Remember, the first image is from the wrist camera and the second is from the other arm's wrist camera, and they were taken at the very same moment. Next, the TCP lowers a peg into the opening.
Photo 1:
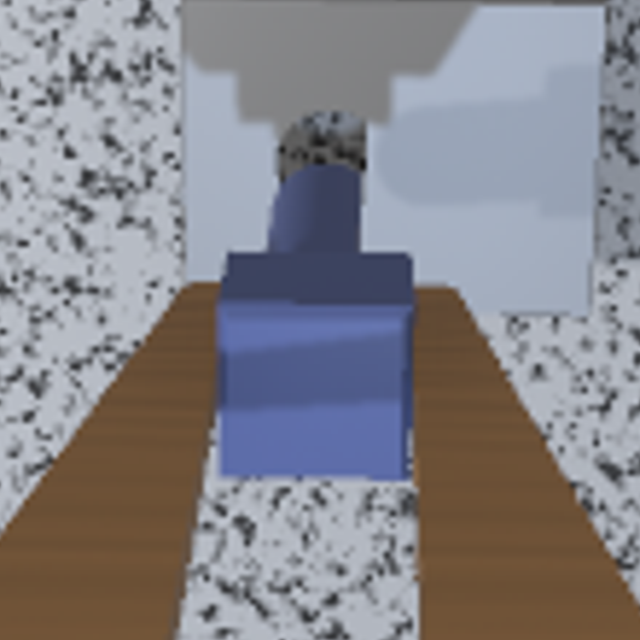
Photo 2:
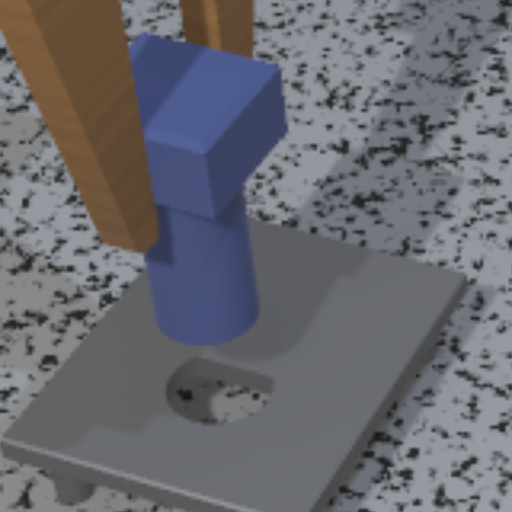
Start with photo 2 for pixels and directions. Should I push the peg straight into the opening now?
Yes. It's lined up and straight, so slide it straight in.
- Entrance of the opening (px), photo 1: [331, 163]
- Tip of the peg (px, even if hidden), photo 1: [327, 213]
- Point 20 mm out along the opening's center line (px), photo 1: [325, 245]
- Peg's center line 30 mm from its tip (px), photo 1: [317, 366]
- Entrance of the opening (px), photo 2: [219, 387]
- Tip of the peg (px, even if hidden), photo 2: [208, 314]
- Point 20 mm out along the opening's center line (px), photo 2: [200, 270]
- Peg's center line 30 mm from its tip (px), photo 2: [177, 121]
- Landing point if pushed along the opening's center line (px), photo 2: [220, 387]
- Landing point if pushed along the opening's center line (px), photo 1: [331, 163]
